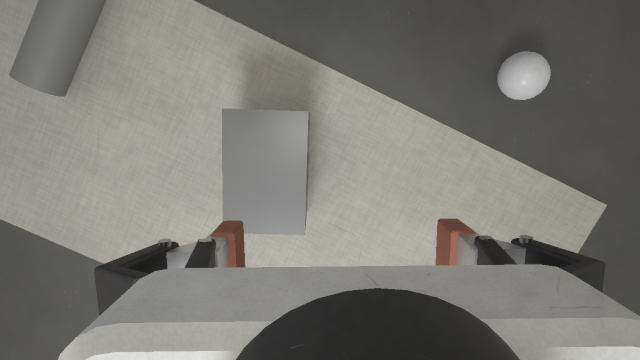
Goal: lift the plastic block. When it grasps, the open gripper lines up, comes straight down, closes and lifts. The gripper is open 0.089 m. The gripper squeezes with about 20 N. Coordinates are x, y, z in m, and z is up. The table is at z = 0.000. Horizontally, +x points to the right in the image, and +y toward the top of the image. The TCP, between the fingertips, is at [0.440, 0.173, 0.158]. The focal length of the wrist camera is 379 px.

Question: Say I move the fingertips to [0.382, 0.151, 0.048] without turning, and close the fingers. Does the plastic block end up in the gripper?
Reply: Yes.

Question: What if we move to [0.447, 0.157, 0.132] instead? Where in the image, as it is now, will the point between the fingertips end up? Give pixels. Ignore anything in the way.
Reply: [350, 258]

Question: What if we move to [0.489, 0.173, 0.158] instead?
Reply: [446, 246]

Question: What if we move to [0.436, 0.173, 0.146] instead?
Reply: [331, 238]
